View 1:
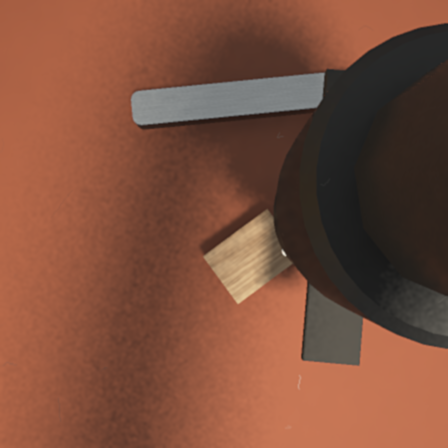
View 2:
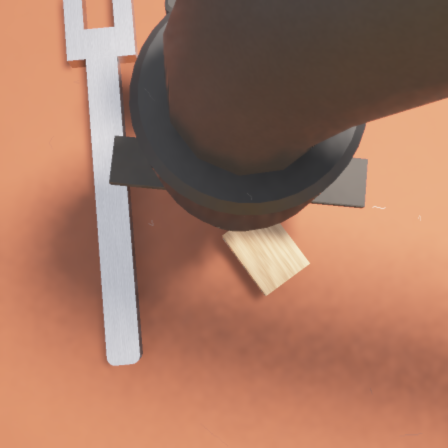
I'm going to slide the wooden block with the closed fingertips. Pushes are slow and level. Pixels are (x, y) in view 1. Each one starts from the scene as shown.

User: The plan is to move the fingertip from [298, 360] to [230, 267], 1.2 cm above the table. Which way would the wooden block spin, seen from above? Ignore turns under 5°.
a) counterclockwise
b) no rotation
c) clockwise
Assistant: c

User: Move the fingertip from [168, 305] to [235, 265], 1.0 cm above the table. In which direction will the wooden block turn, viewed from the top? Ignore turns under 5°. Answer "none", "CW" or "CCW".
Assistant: none

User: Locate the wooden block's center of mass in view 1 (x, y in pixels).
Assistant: [251, 256]

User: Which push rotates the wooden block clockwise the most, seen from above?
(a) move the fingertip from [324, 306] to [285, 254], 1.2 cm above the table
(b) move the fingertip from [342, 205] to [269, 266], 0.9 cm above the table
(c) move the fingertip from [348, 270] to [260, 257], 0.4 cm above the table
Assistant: (b)
